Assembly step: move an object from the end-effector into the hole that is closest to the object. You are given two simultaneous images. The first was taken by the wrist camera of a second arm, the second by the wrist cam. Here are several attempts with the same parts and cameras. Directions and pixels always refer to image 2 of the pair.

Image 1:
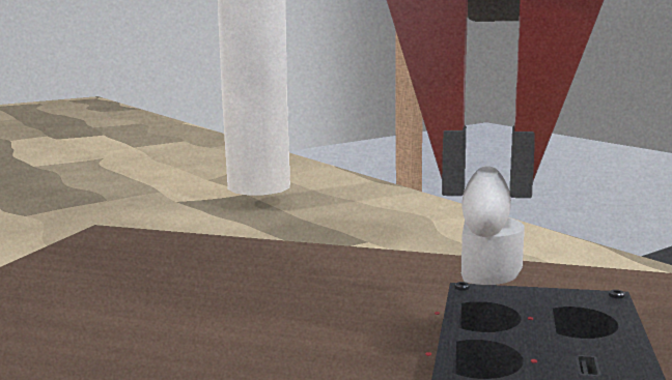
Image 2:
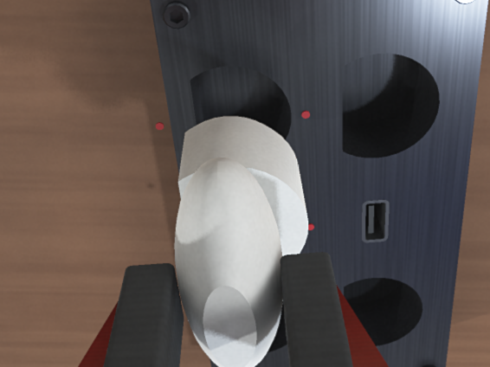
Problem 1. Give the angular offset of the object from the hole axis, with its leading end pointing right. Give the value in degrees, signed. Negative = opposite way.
0
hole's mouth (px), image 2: [231, 119]
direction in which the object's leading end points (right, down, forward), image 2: [0.00, -0.43, 0.90]
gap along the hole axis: 17.9 mm

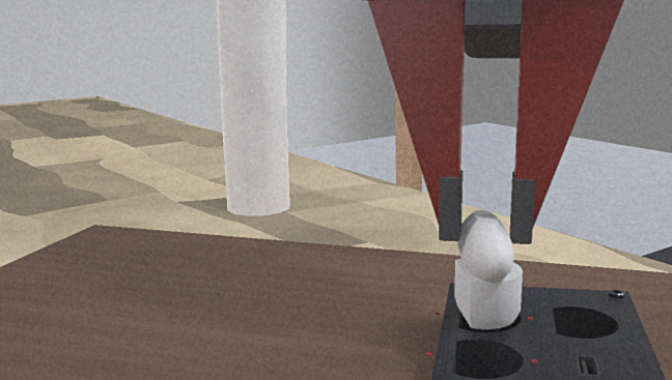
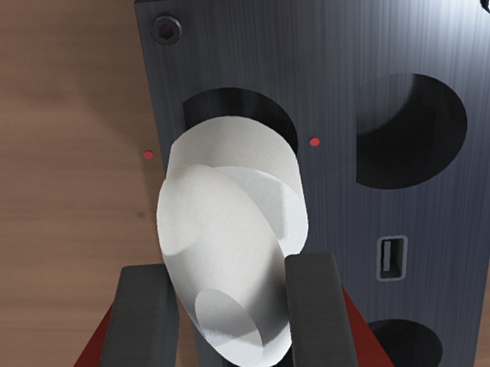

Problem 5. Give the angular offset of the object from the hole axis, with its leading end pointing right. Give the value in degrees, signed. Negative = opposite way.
0
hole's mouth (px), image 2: [229, 147]
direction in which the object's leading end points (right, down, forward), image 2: [0.00, -0.43, 0.90]
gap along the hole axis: 1.7 mm

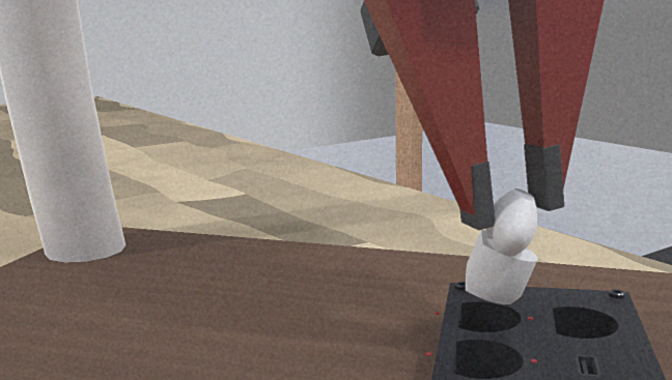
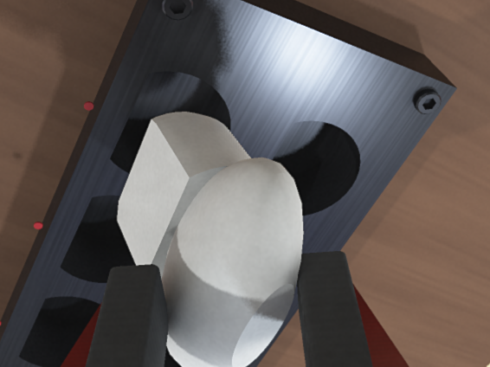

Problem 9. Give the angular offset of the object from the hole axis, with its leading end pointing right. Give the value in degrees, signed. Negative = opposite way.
-20
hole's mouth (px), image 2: [165, 129]
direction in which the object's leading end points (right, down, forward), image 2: [-0.46, -0.48, 0.74]
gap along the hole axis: 11.5 mm

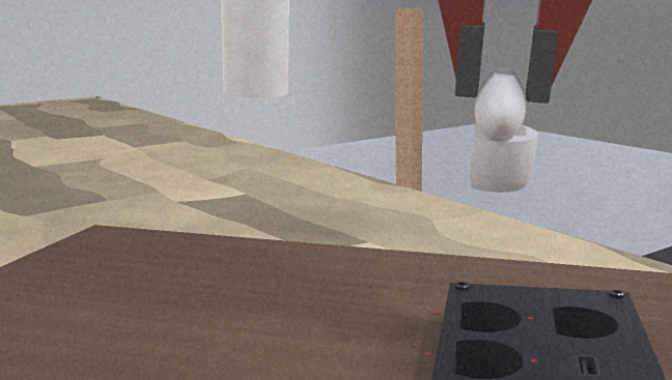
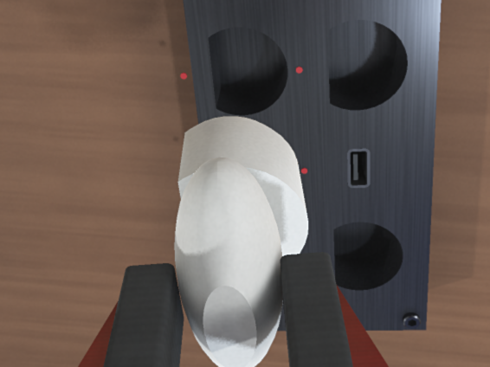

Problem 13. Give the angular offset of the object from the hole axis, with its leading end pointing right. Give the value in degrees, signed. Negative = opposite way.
-5
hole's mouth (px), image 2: [239, 72]
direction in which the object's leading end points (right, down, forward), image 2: [0.00, -0.43, 0.90]
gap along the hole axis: 53.6 mm
